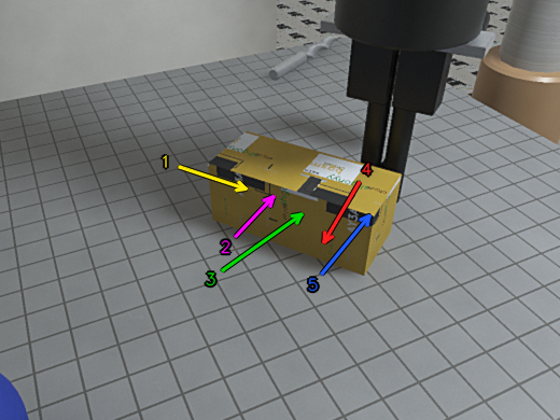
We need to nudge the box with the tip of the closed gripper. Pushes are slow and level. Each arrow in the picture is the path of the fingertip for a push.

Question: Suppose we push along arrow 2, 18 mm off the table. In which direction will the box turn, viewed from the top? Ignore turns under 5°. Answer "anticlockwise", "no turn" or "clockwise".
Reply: clockwise
